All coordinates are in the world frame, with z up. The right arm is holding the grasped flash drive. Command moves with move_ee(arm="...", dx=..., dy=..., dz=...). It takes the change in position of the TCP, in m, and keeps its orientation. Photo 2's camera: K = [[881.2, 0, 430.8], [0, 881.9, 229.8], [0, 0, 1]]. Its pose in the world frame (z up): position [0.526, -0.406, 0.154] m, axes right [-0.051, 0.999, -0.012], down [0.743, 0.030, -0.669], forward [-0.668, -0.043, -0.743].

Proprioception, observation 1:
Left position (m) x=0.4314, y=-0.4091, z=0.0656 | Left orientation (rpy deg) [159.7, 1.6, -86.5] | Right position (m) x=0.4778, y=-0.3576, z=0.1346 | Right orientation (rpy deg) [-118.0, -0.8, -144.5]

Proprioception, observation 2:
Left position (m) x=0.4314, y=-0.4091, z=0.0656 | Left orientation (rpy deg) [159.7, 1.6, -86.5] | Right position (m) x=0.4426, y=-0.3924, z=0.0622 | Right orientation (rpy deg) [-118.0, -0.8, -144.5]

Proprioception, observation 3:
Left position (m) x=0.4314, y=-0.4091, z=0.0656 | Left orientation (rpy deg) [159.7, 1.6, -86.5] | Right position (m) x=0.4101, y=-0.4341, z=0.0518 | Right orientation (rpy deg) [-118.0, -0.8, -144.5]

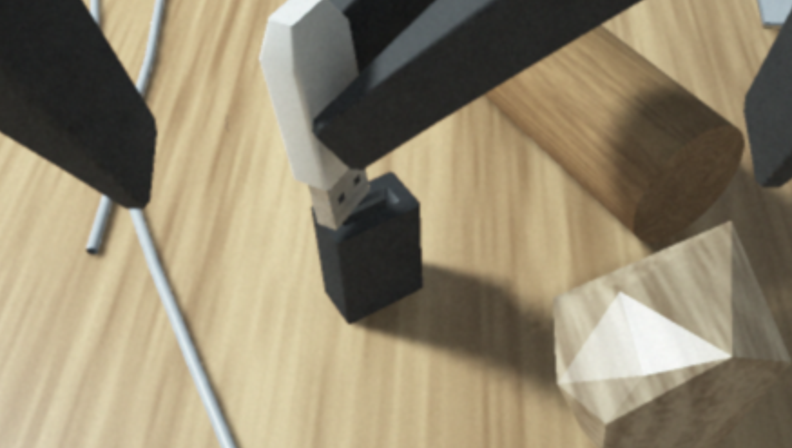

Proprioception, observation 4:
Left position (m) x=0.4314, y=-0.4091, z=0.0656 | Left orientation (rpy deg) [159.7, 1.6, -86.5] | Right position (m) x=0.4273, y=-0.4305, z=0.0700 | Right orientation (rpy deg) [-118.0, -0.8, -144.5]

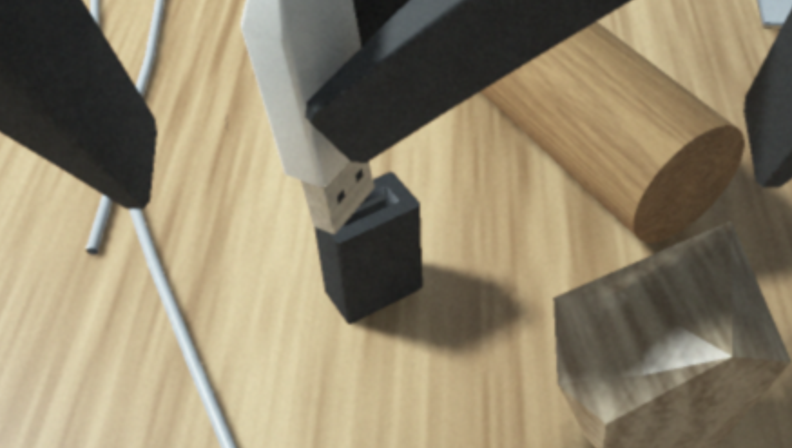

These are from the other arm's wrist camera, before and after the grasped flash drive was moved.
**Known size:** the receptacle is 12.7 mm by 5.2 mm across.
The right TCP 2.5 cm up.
move_ee(arm="right", dx=0.0000, dy=0.0000, dz=0.0250)
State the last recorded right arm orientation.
[-118.0, -0.8, -144.5]
